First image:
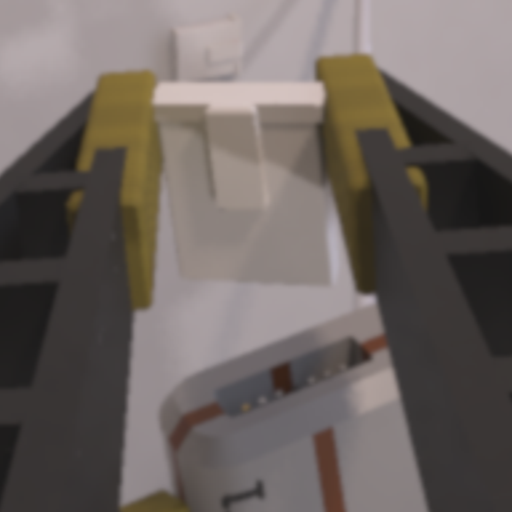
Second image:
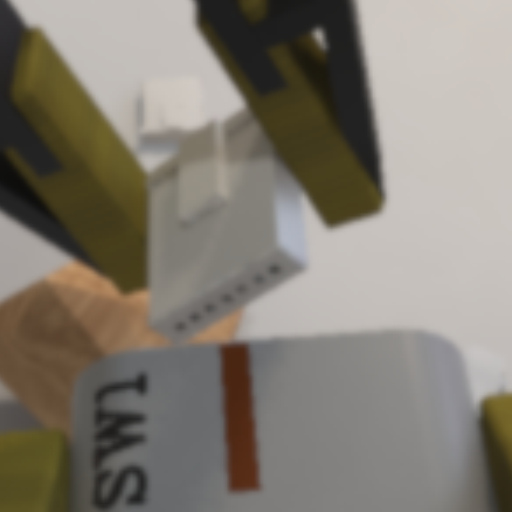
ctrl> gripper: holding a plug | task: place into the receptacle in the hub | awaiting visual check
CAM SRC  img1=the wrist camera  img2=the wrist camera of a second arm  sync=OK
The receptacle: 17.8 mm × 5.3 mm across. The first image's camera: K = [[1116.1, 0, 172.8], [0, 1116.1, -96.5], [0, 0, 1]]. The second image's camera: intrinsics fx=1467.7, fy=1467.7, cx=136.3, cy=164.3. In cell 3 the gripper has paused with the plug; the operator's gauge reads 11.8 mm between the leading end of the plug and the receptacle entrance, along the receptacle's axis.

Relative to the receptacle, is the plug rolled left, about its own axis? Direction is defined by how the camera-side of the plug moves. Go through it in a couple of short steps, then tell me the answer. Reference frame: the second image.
Across its leading end, its midline runs from [161, 338] to [295, 257]
Matched to the receptacle, that would run from [138, 305] to [316, 293]
So it's rolled about 37° left
So: yes

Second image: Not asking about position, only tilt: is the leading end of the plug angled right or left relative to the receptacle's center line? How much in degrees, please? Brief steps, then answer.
Leading end at [226, 299]
20 mm back along its center line: [220, 155]
If it were straight, that would be at [217, 161]
The difference has a component of 3.7 px right
At about 9.5 px/mm, that's 3.7 / 9.5 = 0.4 mm
Its back end leans asin(0.4 / 20) = 1° that way, so its leading end points left
So: left, 1 degree

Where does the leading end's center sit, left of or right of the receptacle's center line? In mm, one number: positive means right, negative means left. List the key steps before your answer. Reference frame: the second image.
Leading end at [226, 299], receptacle at [243, 376]
Gap along the axis ≈ 11.8 mm
Pushed straight in, it lands at [233, 395]
Its miss has a component of 11.3 px left
Scale that way ≈ 11.28 px/mm
Offset = 11.3 / 11.28 = 1.0 mm
So: -1.0

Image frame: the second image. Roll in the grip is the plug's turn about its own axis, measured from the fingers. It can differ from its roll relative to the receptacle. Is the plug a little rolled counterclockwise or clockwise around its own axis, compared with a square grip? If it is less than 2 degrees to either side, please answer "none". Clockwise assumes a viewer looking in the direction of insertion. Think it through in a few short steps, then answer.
Across its leading end, its midline runs from [161, 338] to [295, 257]
Square in the fingers, that would run from [148, 326] to [308, 270]
So it's rolled about 15° clockwise
So: clockwise

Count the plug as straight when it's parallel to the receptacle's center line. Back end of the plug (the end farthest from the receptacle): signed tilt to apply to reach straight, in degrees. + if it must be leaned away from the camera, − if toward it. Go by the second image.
2°

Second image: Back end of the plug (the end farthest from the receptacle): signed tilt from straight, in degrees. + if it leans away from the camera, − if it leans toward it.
-2°

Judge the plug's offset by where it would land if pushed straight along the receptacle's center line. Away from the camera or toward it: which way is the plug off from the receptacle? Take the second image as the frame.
away
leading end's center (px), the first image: [259, 272]
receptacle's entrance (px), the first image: [293, 375]
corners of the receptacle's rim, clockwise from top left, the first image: [210, 391], [352, 334], [376, 359], [229, 419]
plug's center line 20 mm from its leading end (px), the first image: [238, 104]
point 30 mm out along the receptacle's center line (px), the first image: [253, 123]
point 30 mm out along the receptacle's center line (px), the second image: [226, 153]
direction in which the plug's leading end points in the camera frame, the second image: [-0.01, 0.69, -0.72]
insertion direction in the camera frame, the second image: [0.00, 0.66, -0.75]
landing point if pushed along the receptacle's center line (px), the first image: [274, 366]

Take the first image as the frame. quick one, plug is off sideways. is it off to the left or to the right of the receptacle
to the left

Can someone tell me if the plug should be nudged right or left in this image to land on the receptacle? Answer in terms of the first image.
It should be nudged right.
